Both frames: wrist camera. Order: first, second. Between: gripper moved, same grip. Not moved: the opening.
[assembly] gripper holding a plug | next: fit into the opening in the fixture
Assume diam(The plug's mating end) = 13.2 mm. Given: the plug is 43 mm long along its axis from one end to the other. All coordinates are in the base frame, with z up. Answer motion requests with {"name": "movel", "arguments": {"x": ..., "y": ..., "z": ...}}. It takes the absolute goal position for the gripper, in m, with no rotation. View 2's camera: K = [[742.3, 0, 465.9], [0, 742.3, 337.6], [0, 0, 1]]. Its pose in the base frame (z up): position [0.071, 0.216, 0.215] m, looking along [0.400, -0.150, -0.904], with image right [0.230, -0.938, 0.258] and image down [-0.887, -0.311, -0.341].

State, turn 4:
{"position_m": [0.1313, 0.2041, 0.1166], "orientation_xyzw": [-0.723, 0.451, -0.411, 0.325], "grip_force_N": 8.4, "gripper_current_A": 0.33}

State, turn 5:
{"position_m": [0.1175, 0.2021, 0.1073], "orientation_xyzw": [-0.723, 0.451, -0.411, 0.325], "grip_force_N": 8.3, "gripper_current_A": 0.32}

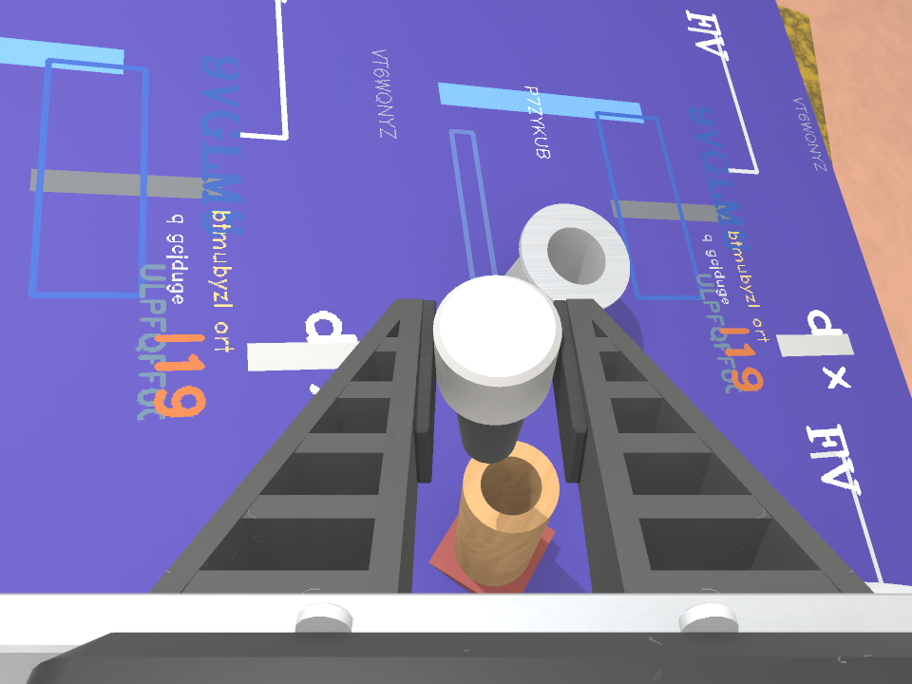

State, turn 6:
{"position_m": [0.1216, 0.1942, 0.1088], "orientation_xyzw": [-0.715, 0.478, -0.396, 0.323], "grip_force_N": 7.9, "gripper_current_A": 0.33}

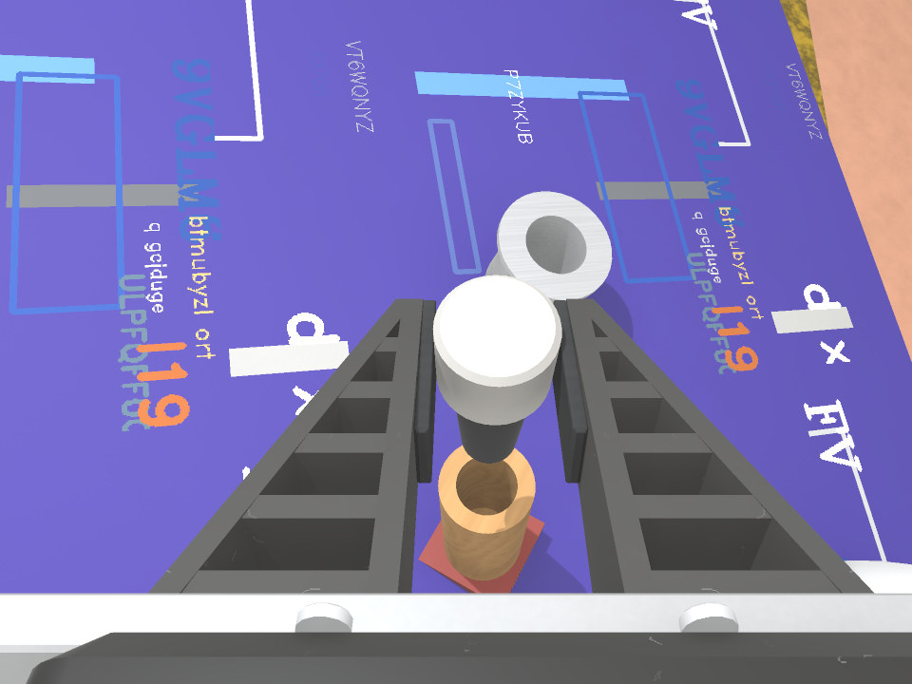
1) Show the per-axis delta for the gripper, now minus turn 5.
[0.0041, -0.0079, 0.0015]
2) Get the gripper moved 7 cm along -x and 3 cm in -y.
{"name": "movel", "arguments": {"x": 0.0516, "y": 0.1642, "z": 0.1088}}
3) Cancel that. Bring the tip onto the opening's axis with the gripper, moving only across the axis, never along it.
{"name": "movel", "arguments": {"x": 0.1217, "y": 0.1939, "z": 0.1089}}
